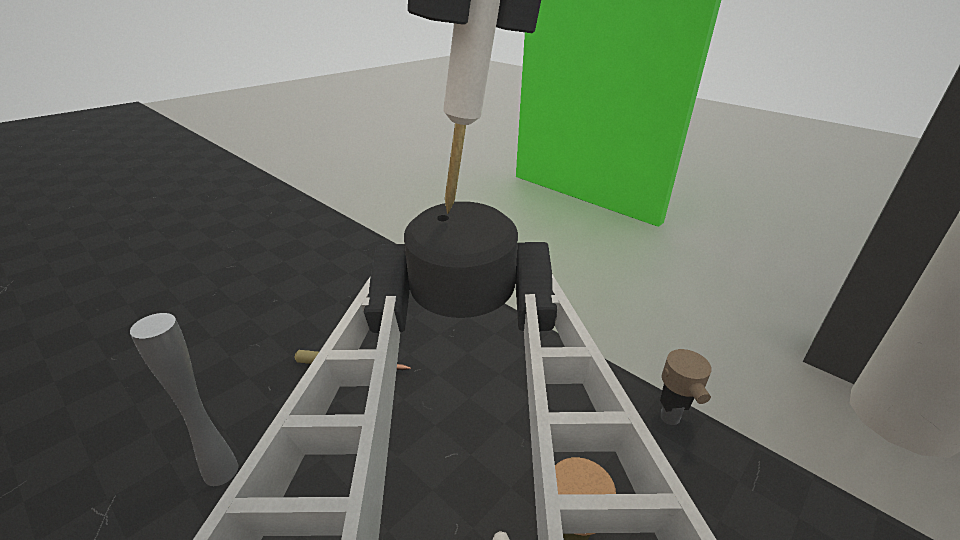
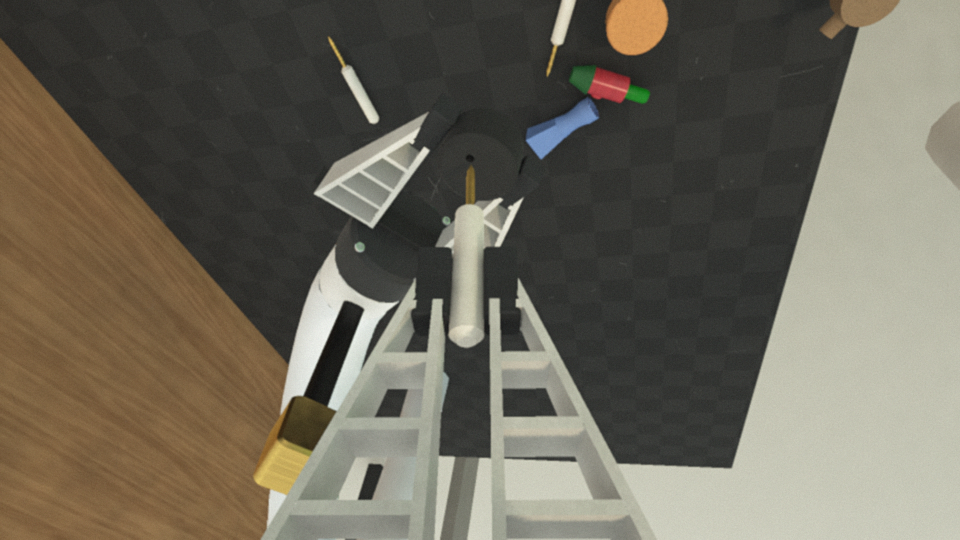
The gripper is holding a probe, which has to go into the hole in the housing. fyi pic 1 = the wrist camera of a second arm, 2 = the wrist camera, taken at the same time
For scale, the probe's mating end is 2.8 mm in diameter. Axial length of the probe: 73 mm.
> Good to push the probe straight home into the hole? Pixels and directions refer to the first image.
No. Swing the probe's rear end 10 deg to the left and 6 deg nearer to the camera, pivoting on its leading end. Shift the probe 1.4 mm to the left and 0.9 mm further from the camera. Then slide it straight in.
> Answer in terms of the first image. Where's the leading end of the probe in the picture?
[447, 213]
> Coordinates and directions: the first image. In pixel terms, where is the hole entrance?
[442, 218]
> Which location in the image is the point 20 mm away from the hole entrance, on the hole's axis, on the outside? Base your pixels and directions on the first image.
[438, 147]
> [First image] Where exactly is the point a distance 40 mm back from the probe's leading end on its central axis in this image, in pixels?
[471, 49]
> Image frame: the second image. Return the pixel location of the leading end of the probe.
[471, 165]
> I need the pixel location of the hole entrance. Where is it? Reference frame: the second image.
[469, 158]
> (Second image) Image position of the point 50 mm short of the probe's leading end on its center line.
[468, 272]
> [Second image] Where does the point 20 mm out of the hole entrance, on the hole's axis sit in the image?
[456, 194]
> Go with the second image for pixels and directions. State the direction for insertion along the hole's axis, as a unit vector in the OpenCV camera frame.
[0.20, -0.74, 0.64]
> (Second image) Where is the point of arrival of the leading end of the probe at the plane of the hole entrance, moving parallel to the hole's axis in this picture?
[472, 162]
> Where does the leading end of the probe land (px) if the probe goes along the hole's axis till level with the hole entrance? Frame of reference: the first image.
[448, 219]
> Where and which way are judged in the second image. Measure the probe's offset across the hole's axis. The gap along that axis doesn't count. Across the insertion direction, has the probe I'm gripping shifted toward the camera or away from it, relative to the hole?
It has shifted away from the camera.
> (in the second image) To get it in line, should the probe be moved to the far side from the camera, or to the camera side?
To the camera side, 1.1 mm.
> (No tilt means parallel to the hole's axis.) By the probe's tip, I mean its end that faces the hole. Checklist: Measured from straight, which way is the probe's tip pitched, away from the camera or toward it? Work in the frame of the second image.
The tip is pitched 4° away from the camera.
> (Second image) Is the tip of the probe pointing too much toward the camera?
No
